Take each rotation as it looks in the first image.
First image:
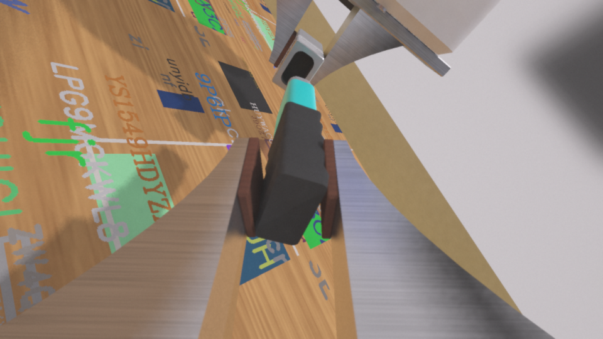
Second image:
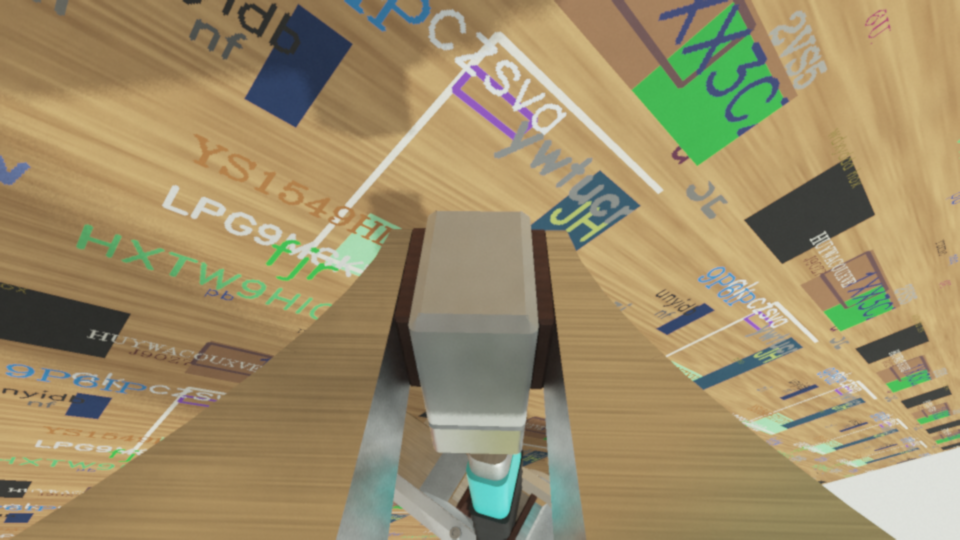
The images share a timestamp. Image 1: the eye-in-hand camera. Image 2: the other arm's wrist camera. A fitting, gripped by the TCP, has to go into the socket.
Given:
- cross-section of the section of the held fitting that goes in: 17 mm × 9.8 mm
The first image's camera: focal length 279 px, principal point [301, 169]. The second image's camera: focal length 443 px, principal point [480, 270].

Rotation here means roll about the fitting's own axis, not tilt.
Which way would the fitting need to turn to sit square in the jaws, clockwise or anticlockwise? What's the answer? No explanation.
Anticlockwise
